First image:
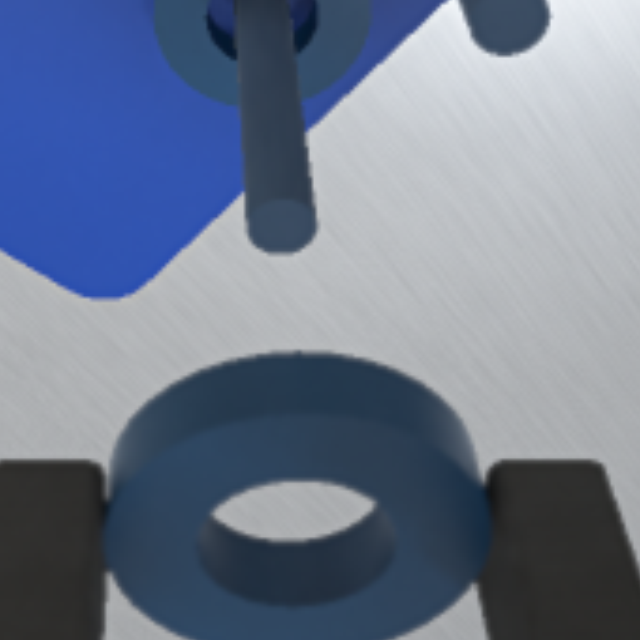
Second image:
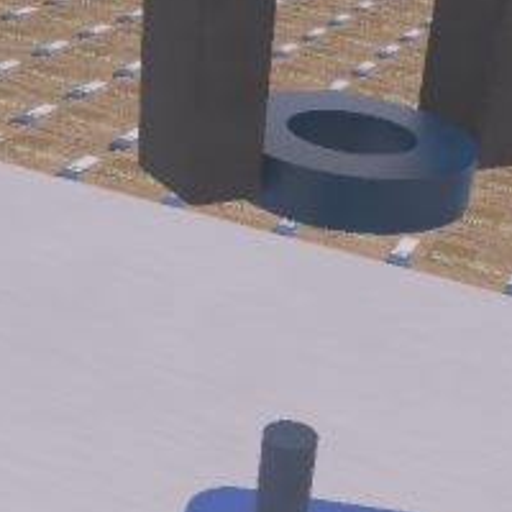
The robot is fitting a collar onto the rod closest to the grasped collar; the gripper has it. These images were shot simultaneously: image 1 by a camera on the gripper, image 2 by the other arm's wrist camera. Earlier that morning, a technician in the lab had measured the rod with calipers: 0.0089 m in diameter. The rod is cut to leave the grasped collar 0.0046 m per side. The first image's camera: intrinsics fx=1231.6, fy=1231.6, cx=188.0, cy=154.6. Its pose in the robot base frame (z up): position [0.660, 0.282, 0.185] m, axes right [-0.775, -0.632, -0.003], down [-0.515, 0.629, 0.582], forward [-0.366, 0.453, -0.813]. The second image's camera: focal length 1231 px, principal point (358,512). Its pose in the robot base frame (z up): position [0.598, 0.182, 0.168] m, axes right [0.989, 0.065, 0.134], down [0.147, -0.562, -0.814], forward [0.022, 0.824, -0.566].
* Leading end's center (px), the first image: (291,480)
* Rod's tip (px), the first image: (281,227)
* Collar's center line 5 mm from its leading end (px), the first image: (294,524)
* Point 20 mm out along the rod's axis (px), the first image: (292,340)
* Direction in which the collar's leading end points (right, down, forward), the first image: [0.01, -0.58, 0.81]
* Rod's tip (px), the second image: (290,434)
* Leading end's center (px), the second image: (345,185)
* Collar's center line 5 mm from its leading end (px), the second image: (349,149)
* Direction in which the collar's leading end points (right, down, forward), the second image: [-0.14, 0.81, 0.56]
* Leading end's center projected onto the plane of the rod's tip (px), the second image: (311,442)
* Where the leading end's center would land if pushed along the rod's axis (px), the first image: (269,206)
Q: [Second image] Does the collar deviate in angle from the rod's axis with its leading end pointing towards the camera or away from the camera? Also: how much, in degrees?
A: 0°
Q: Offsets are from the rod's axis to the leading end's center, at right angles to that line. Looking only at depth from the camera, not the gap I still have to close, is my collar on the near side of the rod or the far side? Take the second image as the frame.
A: It's on the near side.
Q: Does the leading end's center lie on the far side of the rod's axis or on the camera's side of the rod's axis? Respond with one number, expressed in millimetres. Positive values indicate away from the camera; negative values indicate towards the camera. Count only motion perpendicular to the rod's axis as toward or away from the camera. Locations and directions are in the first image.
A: -3.5
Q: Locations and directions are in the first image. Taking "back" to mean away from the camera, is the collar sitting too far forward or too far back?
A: too far forward
